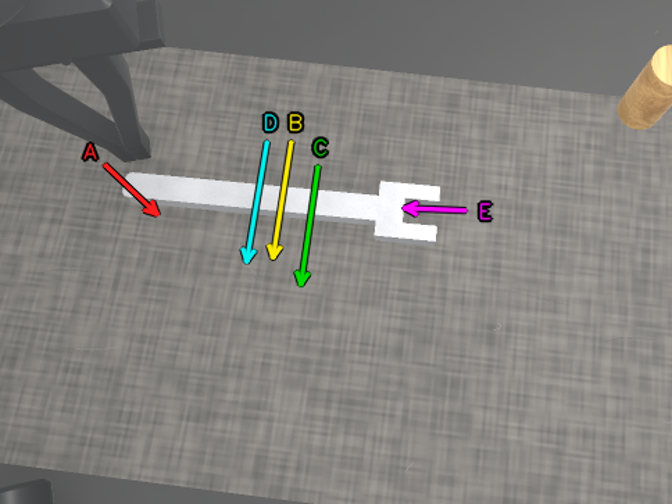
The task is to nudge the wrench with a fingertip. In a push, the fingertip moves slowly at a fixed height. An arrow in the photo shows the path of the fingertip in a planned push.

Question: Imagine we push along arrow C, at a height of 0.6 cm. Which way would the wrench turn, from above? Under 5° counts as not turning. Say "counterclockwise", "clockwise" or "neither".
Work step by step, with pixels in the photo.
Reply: The push goes from [317, 166] to [300, 284].
In the photo, it goes mostly down.
The center of mass is at [296, 203].
The push's line passes right of the center of mass.
Pushing down, right of the center of mass, turns it clockwise.
Answer: clockwise
